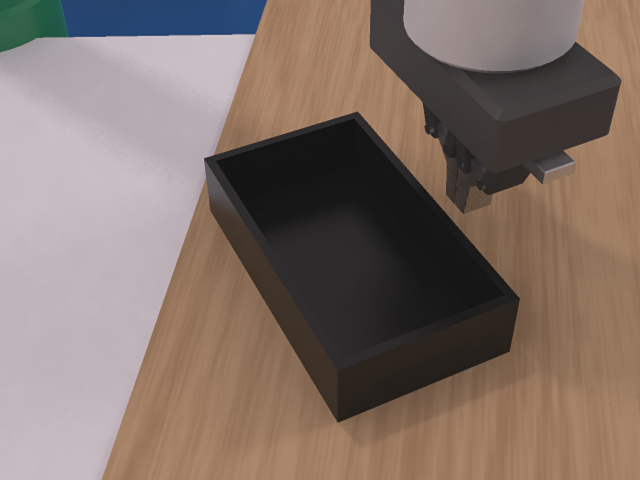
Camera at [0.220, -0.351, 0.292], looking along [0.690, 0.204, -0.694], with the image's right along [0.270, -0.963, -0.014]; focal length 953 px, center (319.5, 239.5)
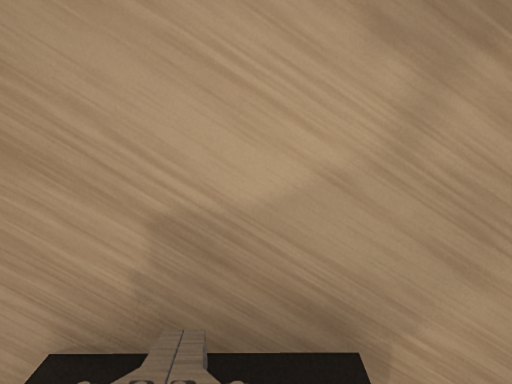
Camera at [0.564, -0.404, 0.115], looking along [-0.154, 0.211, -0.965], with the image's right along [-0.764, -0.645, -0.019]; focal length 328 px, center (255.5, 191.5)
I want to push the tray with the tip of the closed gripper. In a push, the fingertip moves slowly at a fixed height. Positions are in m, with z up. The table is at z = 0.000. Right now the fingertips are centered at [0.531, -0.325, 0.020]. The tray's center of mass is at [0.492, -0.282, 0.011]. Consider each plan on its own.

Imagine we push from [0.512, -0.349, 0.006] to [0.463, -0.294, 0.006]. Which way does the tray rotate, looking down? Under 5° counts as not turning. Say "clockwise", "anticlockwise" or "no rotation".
clockwise

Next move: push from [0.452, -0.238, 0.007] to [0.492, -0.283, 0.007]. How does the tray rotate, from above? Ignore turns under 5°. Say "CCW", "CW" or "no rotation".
no rotation

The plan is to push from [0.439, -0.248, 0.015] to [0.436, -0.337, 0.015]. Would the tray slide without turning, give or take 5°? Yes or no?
No

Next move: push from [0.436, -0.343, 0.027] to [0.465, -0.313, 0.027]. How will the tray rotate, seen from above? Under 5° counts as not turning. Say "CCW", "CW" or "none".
none

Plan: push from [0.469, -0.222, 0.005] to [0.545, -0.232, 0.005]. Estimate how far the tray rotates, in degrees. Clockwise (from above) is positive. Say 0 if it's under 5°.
29

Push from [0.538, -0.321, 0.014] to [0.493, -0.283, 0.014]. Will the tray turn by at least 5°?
No

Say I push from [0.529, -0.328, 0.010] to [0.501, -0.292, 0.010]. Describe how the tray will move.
It slides along with almost no turn.

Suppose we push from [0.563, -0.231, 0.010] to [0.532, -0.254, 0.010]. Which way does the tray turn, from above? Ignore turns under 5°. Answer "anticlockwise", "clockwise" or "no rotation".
no rotation

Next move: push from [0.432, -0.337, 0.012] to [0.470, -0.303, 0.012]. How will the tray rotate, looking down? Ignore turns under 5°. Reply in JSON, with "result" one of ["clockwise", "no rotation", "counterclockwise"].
{"result": "no rotation"}

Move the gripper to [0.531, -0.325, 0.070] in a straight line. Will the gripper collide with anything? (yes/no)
no

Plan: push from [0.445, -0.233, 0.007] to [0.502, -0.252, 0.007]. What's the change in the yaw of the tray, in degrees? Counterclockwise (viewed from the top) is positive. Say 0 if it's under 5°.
-14

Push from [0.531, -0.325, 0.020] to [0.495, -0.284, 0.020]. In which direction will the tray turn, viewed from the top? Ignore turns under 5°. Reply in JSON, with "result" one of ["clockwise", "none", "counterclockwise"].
{"result": "none"}
